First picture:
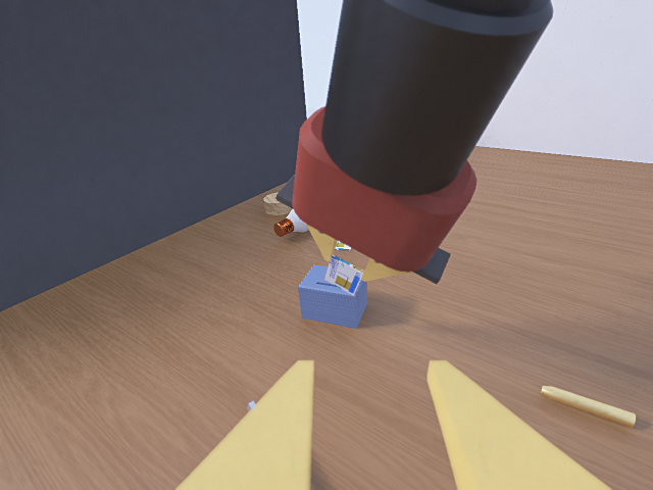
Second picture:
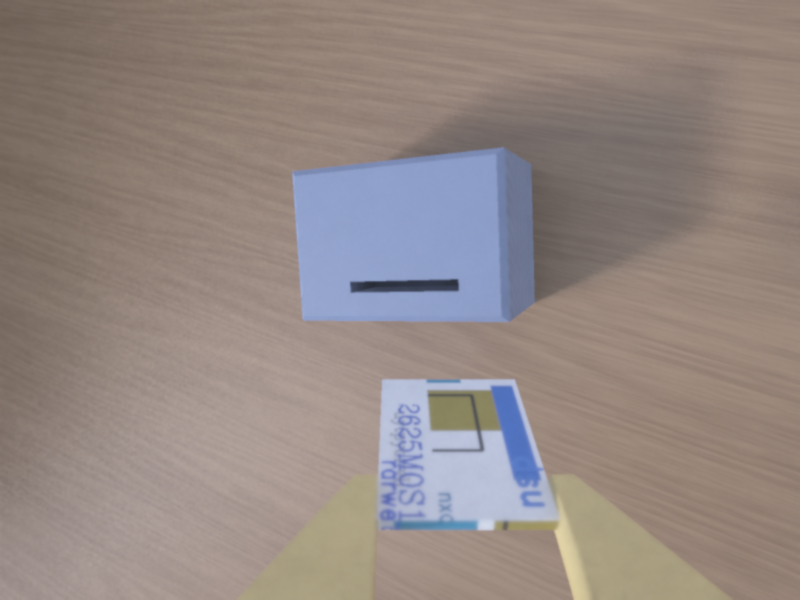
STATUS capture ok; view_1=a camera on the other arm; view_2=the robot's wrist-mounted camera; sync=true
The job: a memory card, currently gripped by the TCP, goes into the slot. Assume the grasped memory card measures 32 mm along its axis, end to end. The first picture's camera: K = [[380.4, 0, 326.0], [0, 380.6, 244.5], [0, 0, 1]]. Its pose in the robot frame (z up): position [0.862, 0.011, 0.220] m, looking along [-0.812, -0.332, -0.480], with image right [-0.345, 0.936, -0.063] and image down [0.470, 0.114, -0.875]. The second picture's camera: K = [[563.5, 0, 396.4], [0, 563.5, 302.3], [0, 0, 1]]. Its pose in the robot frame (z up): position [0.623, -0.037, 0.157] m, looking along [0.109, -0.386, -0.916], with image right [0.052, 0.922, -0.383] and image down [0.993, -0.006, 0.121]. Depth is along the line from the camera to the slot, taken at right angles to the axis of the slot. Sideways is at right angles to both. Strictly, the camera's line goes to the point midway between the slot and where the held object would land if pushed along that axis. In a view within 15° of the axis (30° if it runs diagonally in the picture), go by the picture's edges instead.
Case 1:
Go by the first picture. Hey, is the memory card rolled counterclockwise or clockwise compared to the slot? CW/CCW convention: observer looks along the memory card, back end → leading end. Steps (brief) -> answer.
Across its leading end, its midline runs from [325, 278] to [354, 294]
Matched to the slot, that would run from [324, 280] to [355, 293]
So it's rolled about 7° clockwise
Answer: clockwise

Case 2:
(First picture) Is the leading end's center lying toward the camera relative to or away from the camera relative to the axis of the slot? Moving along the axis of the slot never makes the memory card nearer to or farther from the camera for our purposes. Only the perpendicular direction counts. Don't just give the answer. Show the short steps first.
The first picture: leading end at [339, 286], slot at [331, 285]
The second picture: leading end at [448, 383], slot at [402, 286]
Let g be the gap along the axis, d the offset away from the first picture's camera, and s the offset to the right in the first picture
s ≈ 6.1 mm
In the first picture it looks -1.5 mm out along the axis: 0.82 g + 0.57 d - 0.01 s = -1.5
In the second picture it looks 19.2 mm across the axis (down is positive): -0.99 d - 0.16 s = 19.2
Solving: g = 12.4 mm, d = -20.4 mm
Answer: toward

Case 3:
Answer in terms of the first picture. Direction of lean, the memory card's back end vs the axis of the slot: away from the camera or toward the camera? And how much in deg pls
toward, 27°

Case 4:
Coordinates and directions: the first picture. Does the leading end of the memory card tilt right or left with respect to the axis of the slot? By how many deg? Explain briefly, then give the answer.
Leading end at [339, 286]
30 mm back along its center line: [347, 265]
If it were straight, that would be at [337, 250]
The difference has a component of 8.5 px right
At about 1.49 px/mm, that's 8.5 / 1.49 = 5.7 mm
Its back end leans asin(5.7 / 30) = 11° that way, so its leading end points left
Answer: left, 11°
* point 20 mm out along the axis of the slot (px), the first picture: [329, 263]
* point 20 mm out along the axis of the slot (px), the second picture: [359, 296]
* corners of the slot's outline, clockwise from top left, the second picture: [349, 281], [458, 279], [459, 291], [350, 292]
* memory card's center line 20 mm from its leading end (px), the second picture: [458, 460]
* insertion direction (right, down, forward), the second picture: [0.38, -0.12, 0.92]
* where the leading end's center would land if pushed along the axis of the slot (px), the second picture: [466, 368]
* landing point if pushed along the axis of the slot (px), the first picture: [340, 300]
